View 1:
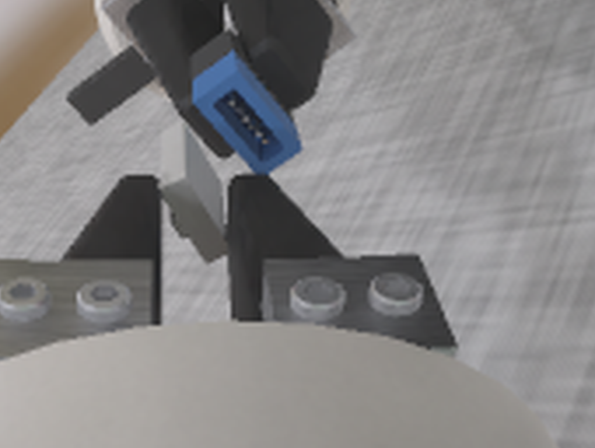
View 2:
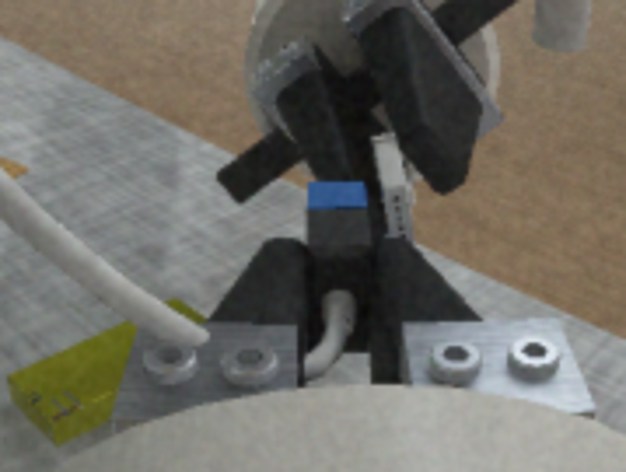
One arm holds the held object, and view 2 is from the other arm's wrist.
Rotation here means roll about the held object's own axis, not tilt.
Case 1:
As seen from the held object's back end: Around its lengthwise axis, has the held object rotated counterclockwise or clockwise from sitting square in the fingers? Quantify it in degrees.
28.5° counterclockwise

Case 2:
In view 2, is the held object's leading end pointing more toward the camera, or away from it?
Toward

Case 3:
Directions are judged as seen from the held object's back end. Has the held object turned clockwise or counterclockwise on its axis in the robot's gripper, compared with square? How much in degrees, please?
28.5° counterclockwise
